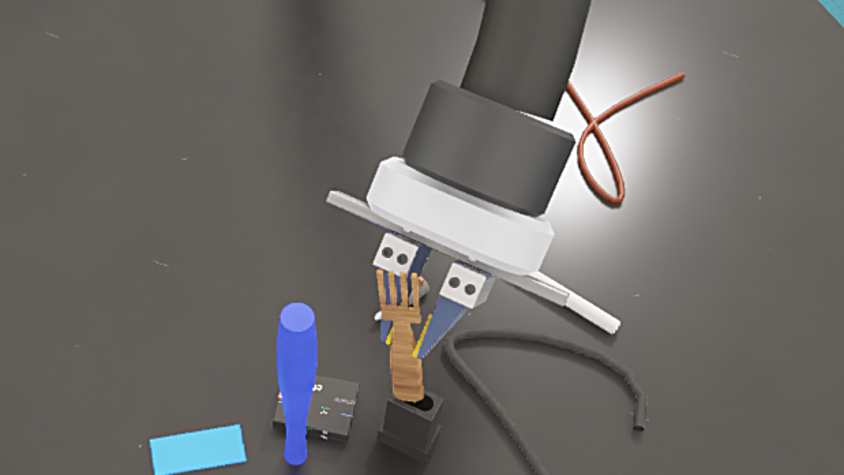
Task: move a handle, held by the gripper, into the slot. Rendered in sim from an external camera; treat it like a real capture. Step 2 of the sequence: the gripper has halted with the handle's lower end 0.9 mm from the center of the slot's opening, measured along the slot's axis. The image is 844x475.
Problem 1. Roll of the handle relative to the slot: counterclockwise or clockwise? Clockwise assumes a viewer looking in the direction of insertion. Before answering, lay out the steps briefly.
Across its lower end, its midline runs from [399, 397] to [417, 399]
Matched to the slot, that would run from [400, 395] to [417, 401]
So it's rolled about 17° counterclockwise
=> counterclockwise
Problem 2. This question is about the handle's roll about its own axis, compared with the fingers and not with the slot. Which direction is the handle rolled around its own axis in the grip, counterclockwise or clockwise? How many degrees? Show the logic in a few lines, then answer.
Across its lower end, its midline runs from [399, 397] to [417, 399]
Square in the fingers, that would run from [400, 395] to [417, 401]
So it's rolled about 17° counterclockwise
=> counterclockwise, 17°
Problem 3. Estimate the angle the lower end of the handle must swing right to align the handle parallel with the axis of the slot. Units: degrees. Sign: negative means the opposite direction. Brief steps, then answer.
Lower end at [408, 398]
50 mm back along its center line: [403, 347]
If it were straight, that would be at [417, 351]
The difference has a component of 14.3 px left
At about 2.01 px/mm, that's 14.3 / 2.01 = 7.1 mm
Its tail end leans asin(7.1 / 50) = 8° that way, so its lower end points right
=> -8
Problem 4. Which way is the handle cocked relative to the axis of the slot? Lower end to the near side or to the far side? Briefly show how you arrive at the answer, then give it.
If it were straight, the handle would be seen about 28° from end-on
It's seen about 31° from end-on
Its tail end leans 31 - 28 = 3° to the far side, so its lower end points to the near side
=> near side
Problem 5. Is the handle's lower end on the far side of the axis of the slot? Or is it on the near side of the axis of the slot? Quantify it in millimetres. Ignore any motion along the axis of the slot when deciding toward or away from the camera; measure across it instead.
near side, 0.9 mm
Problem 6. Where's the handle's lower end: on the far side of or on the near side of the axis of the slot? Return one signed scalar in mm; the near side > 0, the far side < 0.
0.9
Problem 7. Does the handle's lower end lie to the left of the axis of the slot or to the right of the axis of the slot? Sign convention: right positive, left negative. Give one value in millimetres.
-3.7
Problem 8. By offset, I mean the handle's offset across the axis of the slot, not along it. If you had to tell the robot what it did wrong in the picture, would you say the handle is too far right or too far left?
I'd say it's too far left.
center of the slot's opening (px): [415, 398]
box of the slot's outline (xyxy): [397, 386, 433, 411]
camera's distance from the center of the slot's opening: 64.1 cm
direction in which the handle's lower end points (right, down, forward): [0.13, 0.56, 0.82]
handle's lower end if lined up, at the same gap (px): [415, 398]
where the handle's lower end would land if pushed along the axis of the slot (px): [408, 399]
